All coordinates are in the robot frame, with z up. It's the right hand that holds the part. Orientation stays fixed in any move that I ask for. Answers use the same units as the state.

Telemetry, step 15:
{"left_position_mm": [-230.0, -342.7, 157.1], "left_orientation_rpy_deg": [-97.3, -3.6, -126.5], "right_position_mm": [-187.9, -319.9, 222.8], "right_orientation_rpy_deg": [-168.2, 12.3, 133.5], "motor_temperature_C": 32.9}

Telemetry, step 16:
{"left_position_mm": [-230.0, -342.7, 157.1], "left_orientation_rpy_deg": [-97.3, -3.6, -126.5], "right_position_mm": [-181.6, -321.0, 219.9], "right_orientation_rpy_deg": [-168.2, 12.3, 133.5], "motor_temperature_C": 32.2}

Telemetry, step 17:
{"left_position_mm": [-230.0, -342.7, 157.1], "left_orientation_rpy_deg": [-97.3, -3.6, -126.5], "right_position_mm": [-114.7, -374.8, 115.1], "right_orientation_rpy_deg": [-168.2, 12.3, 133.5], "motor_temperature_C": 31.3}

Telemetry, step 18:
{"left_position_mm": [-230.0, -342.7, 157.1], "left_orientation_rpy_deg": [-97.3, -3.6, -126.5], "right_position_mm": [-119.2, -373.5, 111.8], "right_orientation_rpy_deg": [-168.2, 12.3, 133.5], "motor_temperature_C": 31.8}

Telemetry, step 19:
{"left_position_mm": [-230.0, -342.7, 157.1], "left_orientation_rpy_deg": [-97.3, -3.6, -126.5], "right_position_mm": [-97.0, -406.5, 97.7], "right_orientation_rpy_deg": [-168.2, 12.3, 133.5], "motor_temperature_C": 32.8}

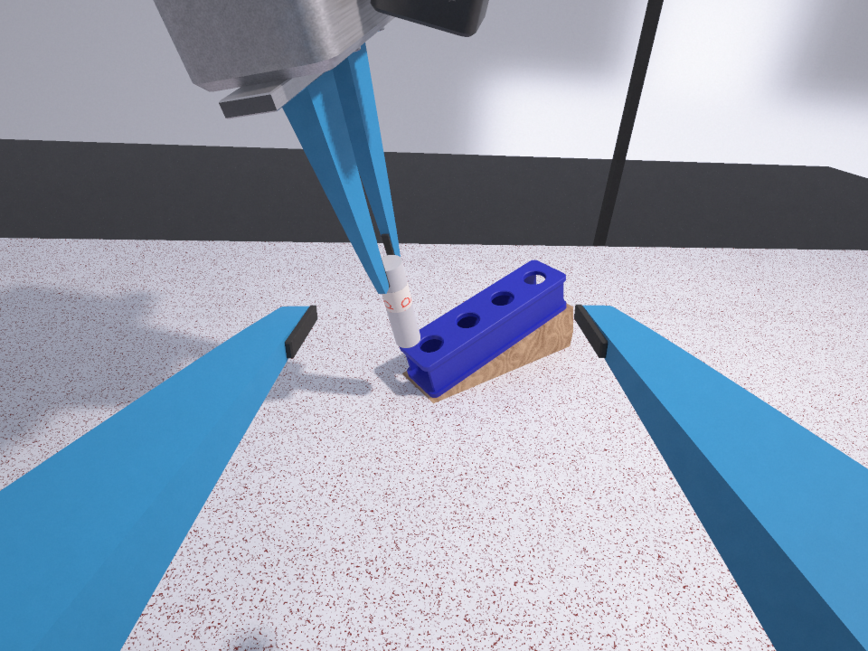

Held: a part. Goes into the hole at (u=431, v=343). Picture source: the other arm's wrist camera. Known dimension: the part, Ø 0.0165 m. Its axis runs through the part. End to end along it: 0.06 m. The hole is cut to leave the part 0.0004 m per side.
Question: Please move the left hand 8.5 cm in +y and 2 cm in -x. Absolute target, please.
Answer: [-250.0, -257.7, 157.1]
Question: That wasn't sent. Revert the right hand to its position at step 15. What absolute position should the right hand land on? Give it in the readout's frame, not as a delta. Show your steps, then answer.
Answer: Now at [-97.0, -406.5, 97.7]
Move by [-90.9, 86.6, 125.1]
x: -97.0 - 90.9 = -187.9
y: -406.5 + 86.6 = -319.9
z: 97.7 + 125.1 = 222.8
=> [-187.9, -319.9, 222.8]
